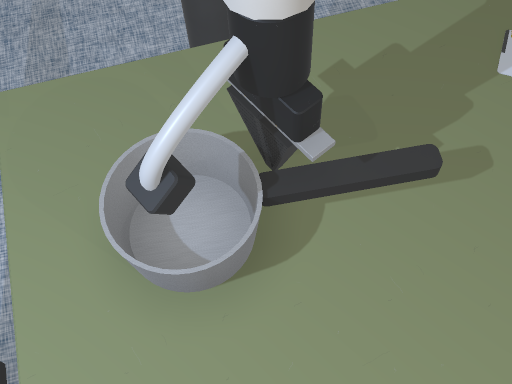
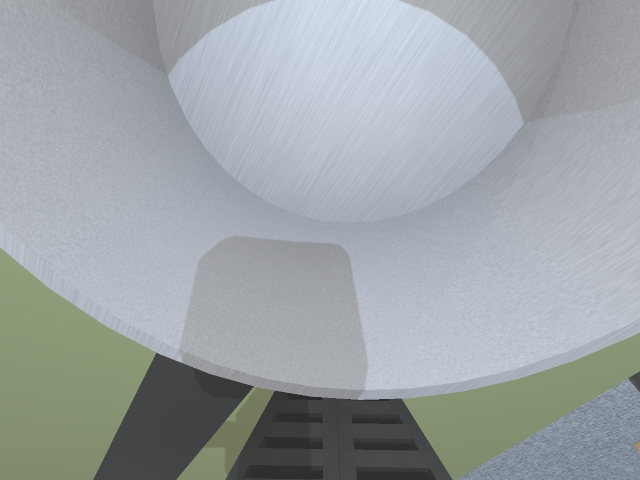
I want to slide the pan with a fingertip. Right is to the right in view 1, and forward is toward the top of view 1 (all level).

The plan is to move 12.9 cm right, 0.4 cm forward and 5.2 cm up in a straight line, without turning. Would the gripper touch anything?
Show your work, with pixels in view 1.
Path of the gripper's tip: (273, 165) to (443, 122)
Height above the table: 1.3 cm to 6.5 cm
Nothing is in the way.
Answer: No.
